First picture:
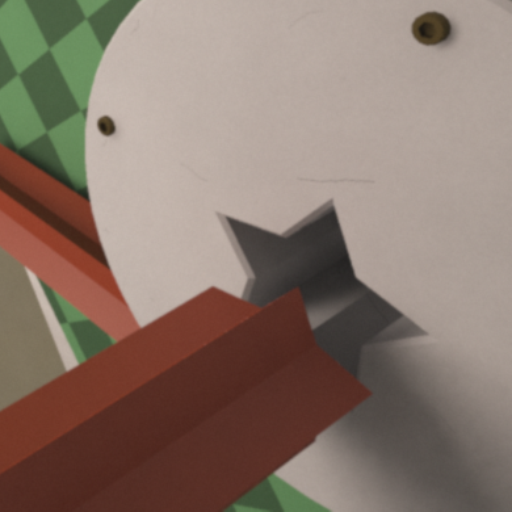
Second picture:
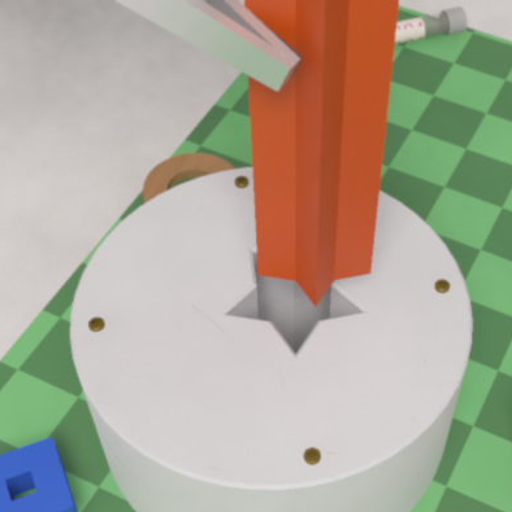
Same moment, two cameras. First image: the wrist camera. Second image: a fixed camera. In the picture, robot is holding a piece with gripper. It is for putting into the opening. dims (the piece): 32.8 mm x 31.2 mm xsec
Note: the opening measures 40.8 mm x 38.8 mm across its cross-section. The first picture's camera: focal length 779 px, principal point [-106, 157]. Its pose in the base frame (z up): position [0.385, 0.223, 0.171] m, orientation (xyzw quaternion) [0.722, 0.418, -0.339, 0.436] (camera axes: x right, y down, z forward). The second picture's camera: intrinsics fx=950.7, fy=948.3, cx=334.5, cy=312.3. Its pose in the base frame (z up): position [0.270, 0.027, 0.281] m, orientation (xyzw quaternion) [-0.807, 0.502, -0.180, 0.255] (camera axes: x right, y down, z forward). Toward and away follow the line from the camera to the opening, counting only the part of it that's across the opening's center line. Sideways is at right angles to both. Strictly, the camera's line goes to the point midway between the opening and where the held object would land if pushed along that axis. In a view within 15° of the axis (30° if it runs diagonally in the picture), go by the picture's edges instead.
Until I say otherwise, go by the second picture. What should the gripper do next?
Shift the piece 5.6 mm left and 5.2 mm toward the camera. Then push it straight in.
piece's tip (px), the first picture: [283, 354]
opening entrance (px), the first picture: [306, 297]
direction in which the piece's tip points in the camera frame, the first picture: [0.85, -0.34, 0.39]
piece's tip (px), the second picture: [313, 261]
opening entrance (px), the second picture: [294, 293]
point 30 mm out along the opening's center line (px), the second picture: [294, 226]
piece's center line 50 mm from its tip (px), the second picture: [317, 135]
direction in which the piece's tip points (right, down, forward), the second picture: [-0.03, 0.59, 0.81]
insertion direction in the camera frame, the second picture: [-0.03, 0.59, 0.80]
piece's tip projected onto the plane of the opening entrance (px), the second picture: [313, 279]
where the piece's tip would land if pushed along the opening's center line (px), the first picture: [313, 333]

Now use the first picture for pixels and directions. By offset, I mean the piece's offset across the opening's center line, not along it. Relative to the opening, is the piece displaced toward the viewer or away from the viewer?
Away from the viewer
